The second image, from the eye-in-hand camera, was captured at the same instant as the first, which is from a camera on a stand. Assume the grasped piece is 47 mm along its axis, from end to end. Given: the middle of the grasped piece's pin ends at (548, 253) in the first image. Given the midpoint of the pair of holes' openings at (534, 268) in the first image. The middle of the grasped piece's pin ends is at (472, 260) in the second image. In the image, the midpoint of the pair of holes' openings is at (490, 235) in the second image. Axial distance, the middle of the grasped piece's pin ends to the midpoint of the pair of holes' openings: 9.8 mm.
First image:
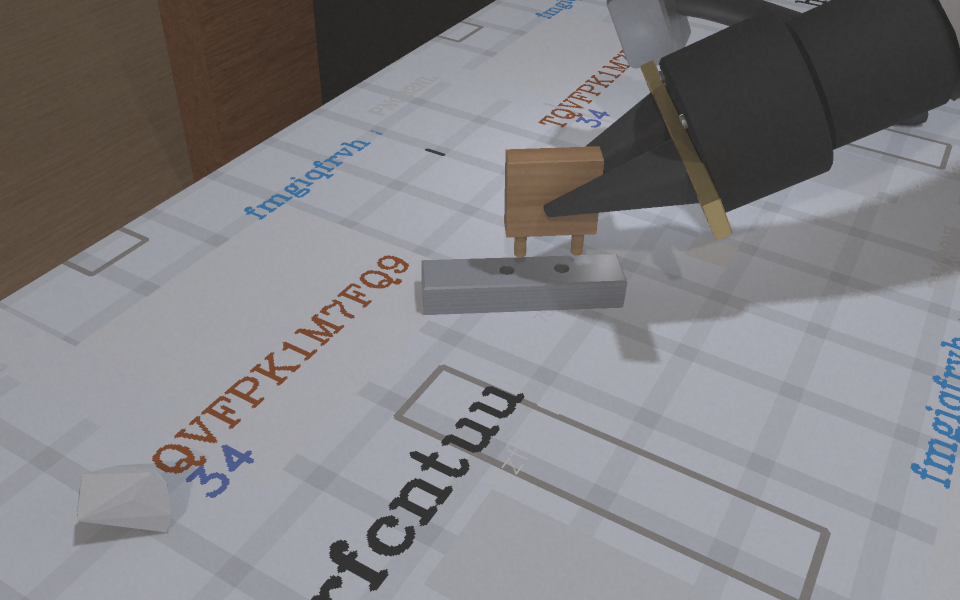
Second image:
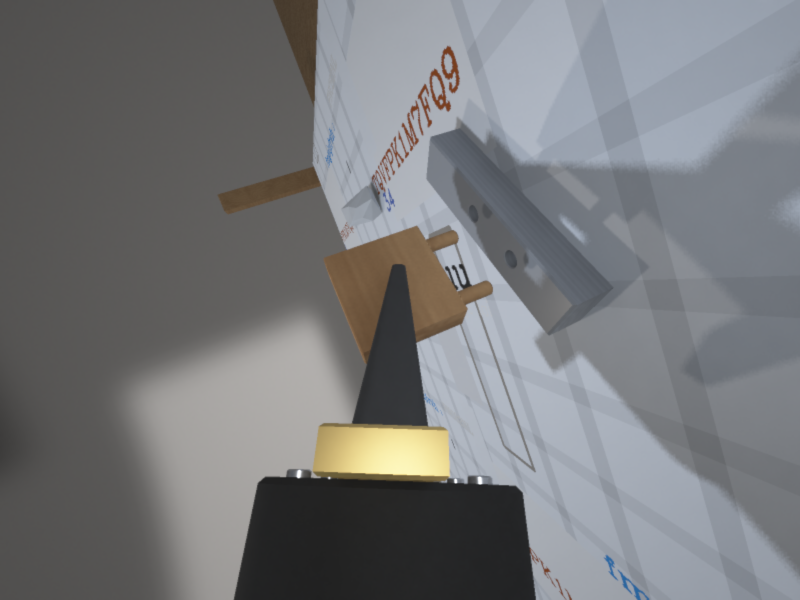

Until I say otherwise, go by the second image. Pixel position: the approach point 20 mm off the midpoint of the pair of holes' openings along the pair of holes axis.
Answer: (440, 254)
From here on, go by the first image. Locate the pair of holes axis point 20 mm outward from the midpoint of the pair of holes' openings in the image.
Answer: (537, 229)
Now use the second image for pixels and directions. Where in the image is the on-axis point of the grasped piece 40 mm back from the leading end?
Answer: (363, 301)
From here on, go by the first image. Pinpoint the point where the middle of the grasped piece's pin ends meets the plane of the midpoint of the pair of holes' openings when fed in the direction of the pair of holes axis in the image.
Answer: (546, 273)
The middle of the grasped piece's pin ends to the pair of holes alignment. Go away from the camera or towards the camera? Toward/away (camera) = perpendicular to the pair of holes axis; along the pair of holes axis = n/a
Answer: Away
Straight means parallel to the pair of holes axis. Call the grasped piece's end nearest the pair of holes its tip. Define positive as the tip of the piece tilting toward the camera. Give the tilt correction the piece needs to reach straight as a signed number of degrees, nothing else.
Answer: 2
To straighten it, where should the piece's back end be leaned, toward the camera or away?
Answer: It should be leaned away from the camera.
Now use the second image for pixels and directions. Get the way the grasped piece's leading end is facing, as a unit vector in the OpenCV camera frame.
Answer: [0.91, -0.36, 0.19]
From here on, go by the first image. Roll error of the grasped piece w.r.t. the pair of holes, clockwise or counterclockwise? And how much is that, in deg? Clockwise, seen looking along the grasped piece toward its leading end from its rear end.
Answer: Clockwise, 2°
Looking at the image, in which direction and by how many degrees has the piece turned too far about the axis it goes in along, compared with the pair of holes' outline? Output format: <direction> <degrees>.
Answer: clockwise 2
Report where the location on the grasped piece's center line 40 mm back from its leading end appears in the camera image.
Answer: (553, 170)
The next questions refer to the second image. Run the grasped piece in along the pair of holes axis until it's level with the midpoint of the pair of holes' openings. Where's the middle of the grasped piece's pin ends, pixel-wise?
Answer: (495, 250)
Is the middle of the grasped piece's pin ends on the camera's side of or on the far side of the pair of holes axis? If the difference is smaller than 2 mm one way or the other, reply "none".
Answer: none
